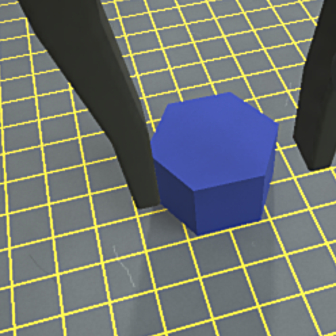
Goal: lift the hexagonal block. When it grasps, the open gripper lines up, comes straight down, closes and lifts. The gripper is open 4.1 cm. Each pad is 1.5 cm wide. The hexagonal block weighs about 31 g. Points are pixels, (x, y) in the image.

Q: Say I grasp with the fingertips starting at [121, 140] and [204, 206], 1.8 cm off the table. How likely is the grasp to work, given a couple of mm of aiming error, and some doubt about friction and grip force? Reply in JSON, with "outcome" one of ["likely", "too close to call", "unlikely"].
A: {"outcome": "too close to call"}
